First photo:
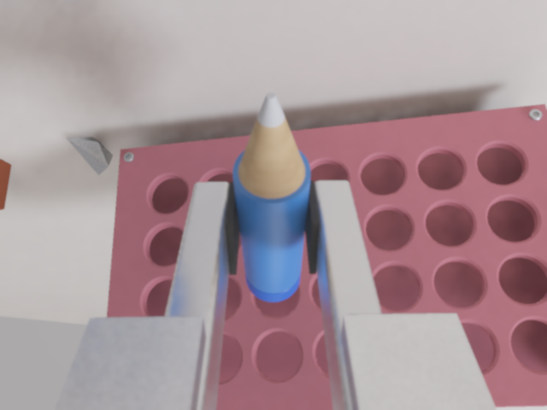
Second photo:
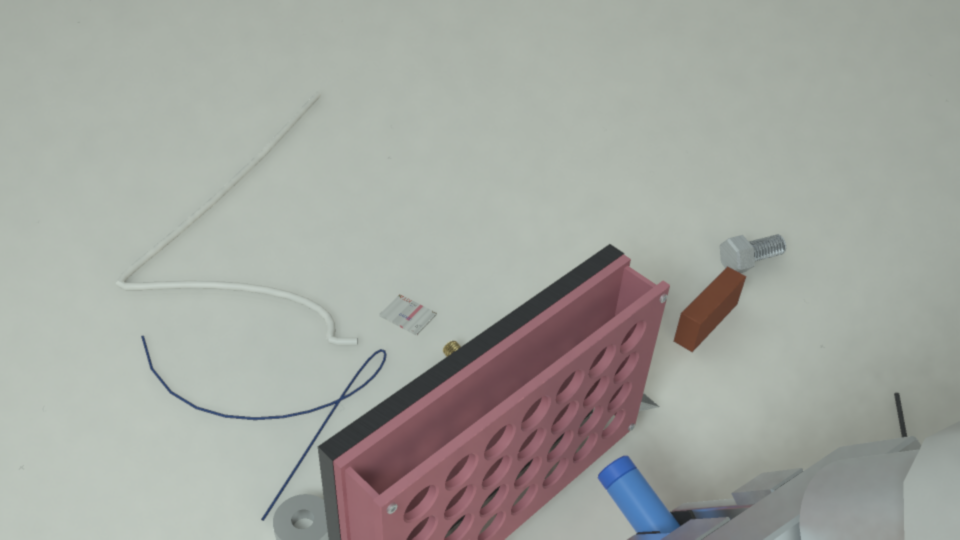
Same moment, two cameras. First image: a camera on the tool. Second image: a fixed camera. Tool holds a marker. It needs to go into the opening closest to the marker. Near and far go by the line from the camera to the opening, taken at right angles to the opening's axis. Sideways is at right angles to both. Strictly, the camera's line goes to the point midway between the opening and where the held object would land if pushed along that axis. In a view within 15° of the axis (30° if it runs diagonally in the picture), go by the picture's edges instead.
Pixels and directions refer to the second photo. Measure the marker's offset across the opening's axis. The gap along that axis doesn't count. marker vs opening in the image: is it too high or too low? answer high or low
low
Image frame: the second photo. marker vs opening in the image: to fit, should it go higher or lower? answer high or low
high
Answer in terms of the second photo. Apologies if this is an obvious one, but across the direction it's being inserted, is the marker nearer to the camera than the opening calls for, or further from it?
nearer
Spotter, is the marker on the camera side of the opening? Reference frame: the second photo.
Yes
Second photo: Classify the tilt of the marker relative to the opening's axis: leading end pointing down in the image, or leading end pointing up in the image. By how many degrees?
Up, 15.5 deg
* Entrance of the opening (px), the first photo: x=275, y=293
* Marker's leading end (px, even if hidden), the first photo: x=272, y=277
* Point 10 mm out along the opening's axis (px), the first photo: x=271, y=289
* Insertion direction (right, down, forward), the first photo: [0.16, 0.32, 0.93]
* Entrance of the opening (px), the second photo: x=565, y=417
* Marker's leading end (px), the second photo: x=612, y=465
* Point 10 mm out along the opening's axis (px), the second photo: x=579, y=429
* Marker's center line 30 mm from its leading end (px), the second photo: x=648, y=516
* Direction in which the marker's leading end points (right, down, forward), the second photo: [-0.54, -0.74, 0.39]
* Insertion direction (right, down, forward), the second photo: [-0.70, -0.52, 0.50]
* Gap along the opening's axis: 35.9 mm
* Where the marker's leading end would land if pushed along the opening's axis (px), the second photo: x=558, y=422
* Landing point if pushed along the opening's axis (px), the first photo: x=286, y=292
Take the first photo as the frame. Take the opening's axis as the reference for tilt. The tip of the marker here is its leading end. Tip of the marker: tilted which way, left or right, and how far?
8.9° to the left
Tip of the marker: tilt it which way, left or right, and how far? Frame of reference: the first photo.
8.9° to the right
